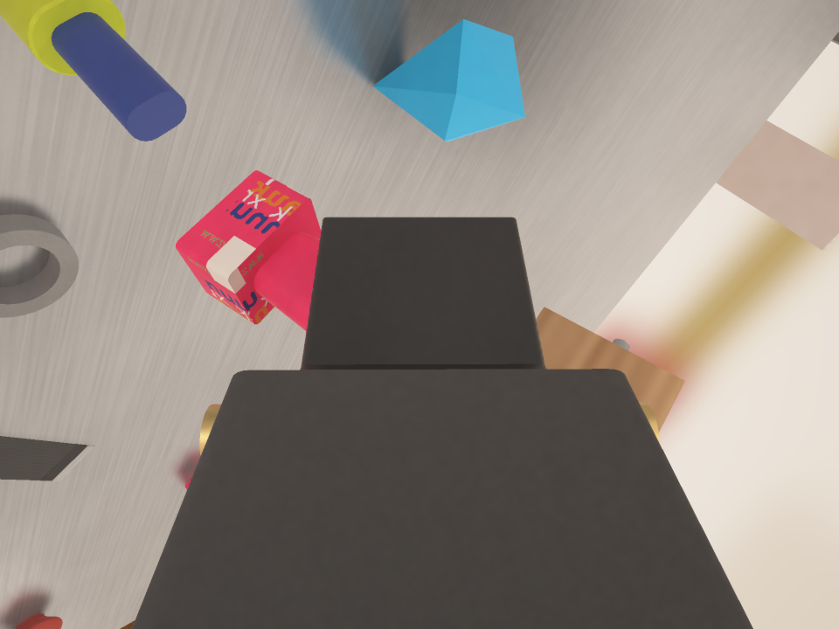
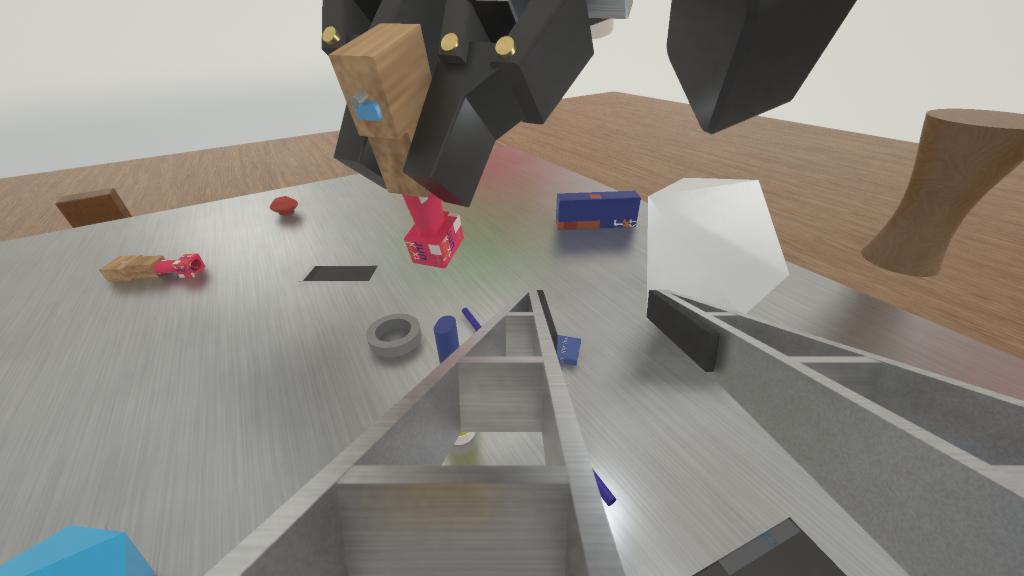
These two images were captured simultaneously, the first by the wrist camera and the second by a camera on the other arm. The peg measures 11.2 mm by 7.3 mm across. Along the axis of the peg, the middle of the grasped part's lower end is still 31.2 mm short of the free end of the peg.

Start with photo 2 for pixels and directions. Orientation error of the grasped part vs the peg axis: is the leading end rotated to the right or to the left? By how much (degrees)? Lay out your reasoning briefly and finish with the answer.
Leading end at (438, 249)
50 mm back along its center line: (396, 107)
If it were straight, that would be at (415, 93)
The difference has a component of 20.0 px to the left
At about 3.76 px/mm, that's 20.0 / 3.76 = 5.3 mm
Its back end leans asin(5.3 / 50) = 6° that way, so its leading end points to the right
Answer: 6° right
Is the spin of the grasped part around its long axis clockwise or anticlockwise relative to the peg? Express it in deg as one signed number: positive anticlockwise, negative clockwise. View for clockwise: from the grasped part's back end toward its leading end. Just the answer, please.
-4
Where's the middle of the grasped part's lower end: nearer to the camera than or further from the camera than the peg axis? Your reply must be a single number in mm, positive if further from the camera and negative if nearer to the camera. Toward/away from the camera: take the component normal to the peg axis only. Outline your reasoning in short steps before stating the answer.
Photo 2: leading end at (438, 249), peg at (444, 324)
Photo 1: leading end at (231, 232), peg at (157, 116)
Let g be the gap along the axis, d the offset away from photo 2's camera, and s the offset to the right in photo 2
s ≈ 2.1 mm
In photo 2 it looks 26.6 mm out along the axis: 0.78 g + 0.63 d - 0.01 s = 26.6
In photo 1 it looks -4.1 mm across the axis (right is positive): -0.95 d - 0.31 s = -4.1
Solving: g = 31.2 mm, d = 3.6 mm
Answer: 3.6
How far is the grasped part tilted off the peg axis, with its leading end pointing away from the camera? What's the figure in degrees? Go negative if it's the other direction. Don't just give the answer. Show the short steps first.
If it were straight, the grasped part would be seen about 62° from end-on
It's seen about 50° from end-on
Its back end leans 62 - 50 = 12° nearer to the camera, so its leading end points further from the camera
Answer: 12
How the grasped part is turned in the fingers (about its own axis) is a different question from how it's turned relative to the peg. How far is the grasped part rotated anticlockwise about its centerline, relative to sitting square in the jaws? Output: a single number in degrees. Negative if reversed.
7
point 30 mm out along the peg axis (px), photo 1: (249, 213)
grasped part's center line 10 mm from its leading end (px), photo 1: (278, 261)
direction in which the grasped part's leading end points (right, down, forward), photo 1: [-0.82, -0.47, 0.33]
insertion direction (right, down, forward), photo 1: [-0.66, -0.64, 0.39]
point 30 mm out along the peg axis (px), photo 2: (434, 258)
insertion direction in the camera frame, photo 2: [0.02, 0.81, 0.58]
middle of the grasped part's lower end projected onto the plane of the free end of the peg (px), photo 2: (449, 317)
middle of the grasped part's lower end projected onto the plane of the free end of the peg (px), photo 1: (136, 128)
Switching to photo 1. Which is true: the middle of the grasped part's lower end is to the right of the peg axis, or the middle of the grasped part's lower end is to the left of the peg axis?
left
